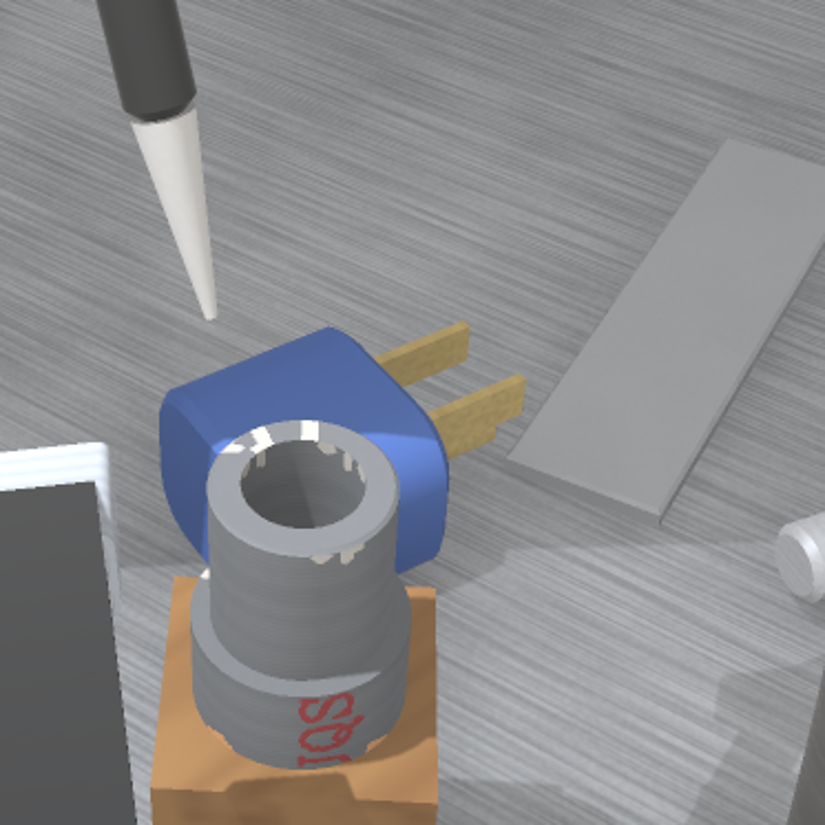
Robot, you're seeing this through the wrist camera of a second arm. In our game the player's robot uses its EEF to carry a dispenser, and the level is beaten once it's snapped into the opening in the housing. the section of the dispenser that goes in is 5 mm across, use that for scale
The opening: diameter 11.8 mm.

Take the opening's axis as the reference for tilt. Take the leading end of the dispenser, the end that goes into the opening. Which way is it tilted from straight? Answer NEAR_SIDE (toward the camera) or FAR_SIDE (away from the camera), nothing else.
NEAR_SIDE
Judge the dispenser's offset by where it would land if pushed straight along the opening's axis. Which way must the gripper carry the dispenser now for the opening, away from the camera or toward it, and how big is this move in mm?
Away from the camera, 14.6 mm.
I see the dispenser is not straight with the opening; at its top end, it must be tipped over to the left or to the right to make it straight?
It must be tipped to the right.
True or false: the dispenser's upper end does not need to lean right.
false
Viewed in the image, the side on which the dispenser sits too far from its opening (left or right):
Left
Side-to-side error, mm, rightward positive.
-7.8 mm
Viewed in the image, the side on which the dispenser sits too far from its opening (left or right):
Left
